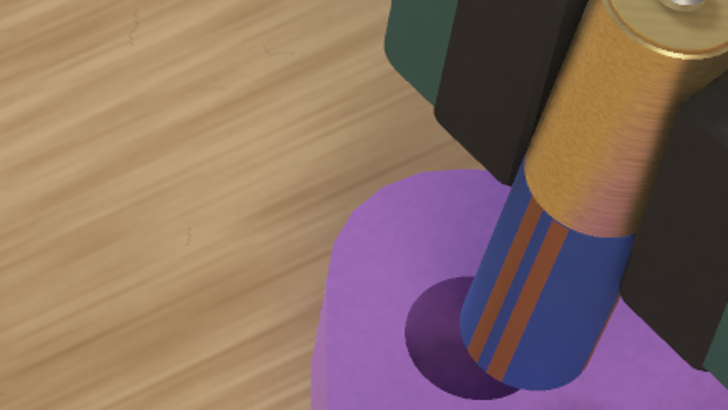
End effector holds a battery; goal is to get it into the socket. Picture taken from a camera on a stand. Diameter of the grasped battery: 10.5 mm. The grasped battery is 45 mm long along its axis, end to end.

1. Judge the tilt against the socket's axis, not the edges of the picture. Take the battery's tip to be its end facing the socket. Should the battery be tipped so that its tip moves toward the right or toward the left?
Its tip should move toward the right.
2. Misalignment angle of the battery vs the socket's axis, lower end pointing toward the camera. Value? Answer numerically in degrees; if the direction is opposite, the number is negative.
4
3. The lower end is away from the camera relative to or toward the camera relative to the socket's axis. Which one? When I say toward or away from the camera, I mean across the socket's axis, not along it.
Toward
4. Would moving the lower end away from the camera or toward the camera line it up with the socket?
Away
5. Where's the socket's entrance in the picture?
(475, 337)
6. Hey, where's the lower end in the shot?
(525, 334)
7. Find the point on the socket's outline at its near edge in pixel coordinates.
(458, 396)
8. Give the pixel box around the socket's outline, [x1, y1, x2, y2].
[405, 276, 545, 400]
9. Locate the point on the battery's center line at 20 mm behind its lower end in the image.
(589, 191)
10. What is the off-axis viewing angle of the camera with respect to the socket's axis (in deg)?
30
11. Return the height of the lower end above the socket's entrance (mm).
7
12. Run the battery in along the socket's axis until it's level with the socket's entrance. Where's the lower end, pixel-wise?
(513, 374)
